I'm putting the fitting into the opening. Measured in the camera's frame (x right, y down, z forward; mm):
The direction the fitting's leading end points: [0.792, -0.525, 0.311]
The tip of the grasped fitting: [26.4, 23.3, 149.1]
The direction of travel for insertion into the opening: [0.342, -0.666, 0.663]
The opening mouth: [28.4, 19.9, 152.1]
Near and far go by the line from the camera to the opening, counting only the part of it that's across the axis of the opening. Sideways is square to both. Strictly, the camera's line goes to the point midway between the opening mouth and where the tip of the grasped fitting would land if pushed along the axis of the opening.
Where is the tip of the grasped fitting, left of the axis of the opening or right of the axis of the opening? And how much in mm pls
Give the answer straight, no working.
left, 0.4 mm
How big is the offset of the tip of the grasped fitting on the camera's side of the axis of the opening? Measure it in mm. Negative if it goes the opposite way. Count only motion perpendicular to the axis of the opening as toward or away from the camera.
-0.3
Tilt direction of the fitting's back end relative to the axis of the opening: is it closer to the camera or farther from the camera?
farther
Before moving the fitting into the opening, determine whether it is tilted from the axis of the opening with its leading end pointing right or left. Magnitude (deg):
right, 32.4 deg
